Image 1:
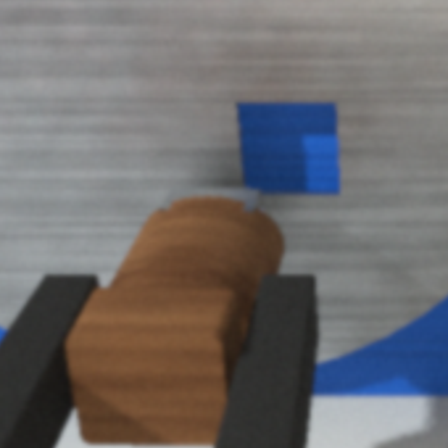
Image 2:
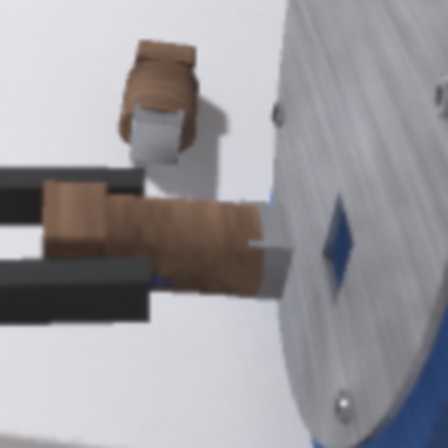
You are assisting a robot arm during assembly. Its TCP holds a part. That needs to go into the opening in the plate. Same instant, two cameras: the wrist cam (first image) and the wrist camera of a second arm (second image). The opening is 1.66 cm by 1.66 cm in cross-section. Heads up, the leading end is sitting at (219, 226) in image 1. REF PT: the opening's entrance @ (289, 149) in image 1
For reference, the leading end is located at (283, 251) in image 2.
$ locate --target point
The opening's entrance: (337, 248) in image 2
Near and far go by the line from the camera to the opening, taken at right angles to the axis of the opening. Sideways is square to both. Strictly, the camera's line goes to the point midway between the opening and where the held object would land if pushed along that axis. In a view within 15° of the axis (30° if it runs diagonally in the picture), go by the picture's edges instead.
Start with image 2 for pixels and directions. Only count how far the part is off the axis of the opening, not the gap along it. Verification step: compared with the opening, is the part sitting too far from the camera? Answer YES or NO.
YES
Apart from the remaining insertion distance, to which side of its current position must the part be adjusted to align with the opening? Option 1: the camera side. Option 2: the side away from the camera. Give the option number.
1
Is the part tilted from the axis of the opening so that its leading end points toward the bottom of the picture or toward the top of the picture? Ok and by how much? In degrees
1° up
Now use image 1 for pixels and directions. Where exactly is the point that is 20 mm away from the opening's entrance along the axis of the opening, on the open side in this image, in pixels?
(272, 195)
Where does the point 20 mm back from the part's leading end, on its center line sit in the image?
(196, 282)
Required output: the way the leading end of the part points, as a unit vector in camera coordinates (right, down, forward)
[-0.01, -0.45, 0.89]
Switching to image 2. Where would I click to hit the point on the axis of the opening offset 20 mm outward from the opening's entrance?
(236, 240)
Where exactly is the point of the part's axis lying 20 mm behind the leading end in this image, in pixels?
(188, 245)
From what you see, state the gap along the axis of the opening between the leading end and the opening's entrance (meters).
0.0072
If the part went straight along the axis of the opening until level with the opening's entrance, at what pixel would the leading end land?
(316, 254)
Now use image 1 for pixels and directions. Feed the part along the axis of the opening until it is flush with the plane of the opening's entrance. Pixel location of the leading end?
(227, 209)
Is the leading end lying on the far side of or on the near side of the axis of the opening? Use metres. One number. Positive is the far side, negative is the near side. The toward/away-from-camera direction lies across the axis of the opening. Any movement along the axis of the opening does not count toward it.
0.0149
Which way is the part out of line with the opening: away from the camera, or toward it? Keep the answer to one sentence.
It is out of line away from the camera.
